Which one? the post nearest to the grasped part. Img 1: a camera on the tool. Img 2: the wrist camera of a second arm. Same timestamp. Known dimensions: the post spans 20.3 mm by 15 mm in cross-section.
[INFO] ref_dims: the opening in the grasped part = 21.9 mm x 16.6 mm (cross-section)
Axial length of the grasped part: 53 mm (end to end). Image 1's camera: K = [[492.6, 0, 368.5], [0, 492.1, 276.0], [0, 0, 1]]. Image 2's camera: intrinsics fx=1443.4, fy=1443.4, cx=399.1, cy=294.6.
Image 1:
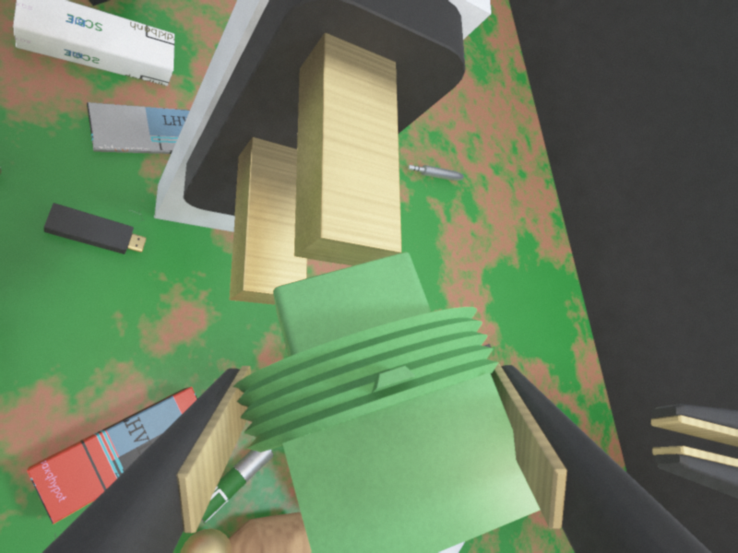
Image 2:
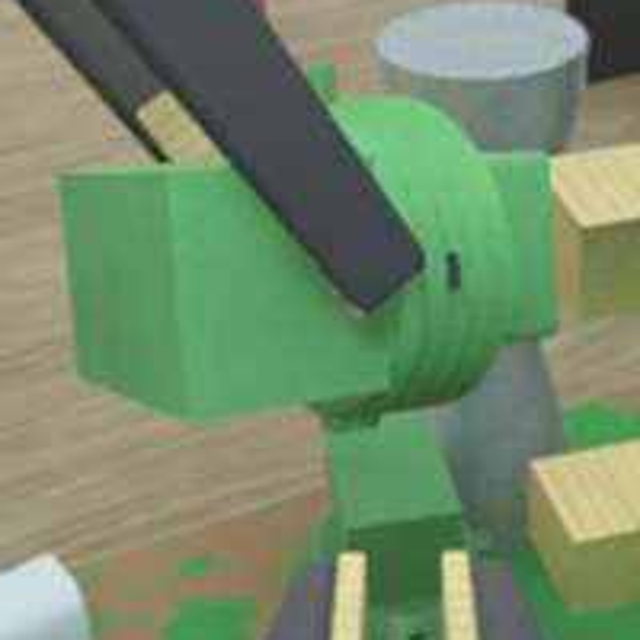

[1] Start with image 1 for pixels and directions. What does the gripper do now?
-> Tilt the grasped part's back end 18° left and 3° away from the camera, pivoting on its leading end. Twist it 23° clockwise, as seen from its back end. Move the grasped part 2 mm right and 1 mm away from the camera. Then guide it straight on.

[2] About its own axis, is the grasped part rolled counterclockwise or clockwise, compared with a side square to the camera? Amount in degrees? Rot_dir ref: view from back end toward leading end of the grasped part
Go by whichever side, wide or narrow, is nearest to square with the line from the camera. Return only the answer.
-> clockwise, 9°

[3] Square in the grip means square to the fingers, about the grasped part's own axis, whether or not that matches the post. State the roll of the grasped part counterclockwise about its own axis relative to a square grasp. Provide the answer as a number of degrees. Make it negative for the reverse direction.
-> -8
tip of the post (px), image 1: (347,254)
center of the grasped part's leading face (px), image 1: (339,286)
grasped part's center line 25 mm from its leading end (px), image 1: (374,395)
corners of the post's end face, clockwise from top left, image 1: (293,256), (321,237), (402,252), (368,268)
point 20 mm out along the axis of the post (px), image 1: (347,341)
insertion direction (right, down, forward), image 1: [-0.01, -0.96, 0.26]
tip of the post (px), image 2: (554,239)
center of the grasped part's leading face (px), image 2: (493,240)
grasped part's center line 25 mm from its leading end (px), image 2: (330,260)
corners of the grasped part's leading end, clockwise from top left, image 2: (433,154), (551,151), (561,337), (444,318)
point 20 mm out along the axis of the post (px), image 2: (411,263)
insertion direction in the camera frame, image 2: [0.97, -0.16, 0.19]
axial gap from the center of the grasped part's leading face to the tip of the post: 8 mm
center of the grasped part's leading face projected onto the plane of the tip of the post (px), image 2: (548,232)
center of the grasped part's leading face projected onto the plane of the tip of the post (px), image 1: (339,252)
